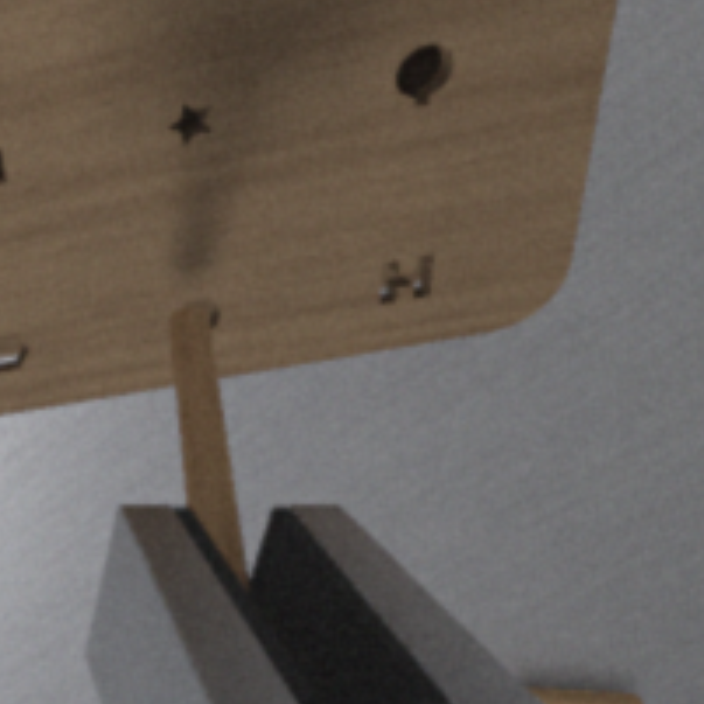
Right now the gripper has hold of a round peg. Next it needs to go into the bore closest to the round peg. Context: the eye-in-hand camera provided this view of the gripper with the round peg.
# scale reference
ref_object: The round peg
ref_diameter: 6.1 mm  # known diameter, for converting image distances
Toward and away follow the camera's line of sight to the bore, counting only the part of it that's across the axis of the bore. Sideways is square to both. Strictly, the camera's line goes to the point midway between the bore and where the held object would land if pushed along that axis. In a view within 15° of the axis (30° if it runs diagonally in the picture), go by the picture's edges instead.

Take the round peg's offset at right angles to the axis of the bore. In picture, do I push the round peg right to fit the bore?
Yes

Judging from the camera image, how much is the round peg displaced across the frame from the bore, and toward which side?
1.4 mm toward the left

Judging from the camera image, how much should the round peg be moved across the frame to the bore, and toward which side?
1.4 mm toward the right

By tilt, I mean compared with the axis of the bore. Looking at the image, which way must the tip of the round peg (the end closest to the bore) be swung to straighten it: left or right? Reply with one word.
left

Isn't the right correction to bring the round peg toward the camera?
No

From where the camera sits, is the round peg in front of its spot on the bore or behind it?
in front

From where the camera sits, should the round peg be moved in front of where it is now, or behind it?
behind
